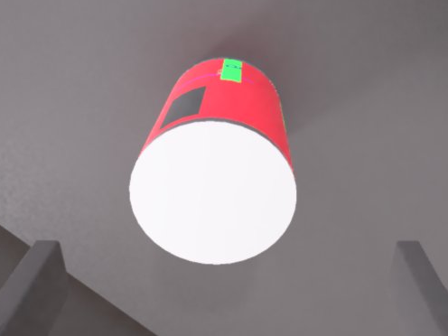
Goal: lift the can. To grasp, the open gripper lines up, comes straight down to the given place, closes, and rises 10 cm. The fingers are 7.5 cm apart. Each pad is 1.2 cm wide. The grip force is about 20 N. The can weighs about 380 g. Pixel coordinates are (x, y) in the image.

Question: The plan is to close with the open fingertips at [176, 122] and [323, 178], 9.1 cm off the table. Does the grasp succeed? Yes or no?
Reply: No
